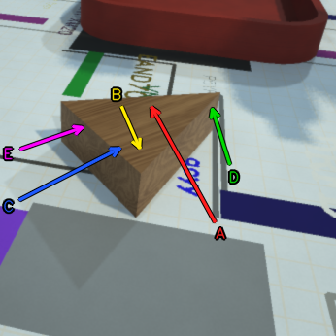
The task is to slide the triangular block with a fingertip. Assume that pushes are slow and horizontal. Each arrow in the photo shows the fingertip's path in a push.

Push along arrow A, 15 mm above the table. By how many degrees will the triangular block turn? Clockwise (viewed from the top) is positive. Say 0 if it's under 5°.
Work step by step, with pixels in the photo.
The push goes from (214, 221) to (152, 107).
In the photo, it goes mostly up.
The center of mass is at (140, 138). Projected to the push's height, it's at (141, 132).
The push's line passes right of the center of mass.
Pushing up, right of the center of mass, turns it counterclockwise.
Answer: -34
